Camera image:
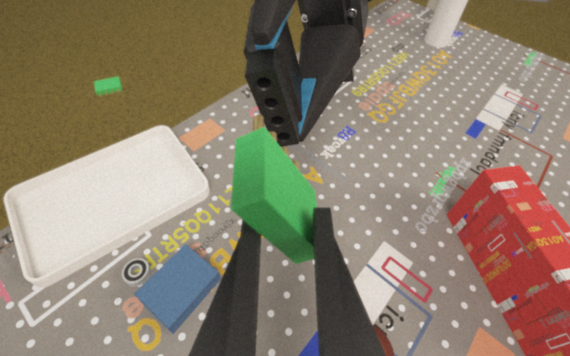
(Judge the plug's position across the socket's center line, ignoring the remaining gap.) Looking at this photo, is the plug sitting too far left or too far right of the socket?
It's sitting too far right.

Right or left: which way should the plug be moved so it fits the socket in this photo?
left

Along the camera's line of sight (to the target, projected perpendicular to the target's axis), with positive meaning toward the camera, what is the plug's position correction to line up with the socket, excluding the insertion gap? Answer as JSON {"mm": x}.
{"mm": 6.9}

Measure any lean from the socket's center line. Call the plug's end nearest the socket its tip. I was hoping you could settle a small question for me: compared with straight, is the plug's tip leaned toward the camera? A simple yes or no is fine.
No

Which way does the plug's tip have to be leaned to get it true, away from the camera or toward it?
Toward

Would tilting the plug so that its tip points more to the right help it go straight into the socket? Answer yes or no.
yes

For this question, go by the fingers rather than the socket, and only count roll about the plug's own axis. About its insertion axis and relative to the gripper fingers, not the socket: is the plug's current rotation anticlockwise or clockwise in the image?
anticlockwise

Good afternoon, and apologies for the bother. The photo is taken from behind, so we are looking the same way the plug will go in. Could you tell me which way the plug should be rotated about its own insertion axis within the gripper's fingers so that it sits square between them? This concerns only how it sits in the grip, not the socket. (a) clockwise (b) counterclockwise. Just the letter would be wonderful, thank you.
a

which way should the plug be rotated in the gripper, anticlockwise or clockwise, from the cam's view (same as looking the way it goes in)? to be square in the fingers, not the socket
clockwise

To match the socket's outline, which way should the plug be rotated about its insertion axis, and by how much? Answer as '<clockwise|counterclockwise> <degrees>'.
clockwise 14
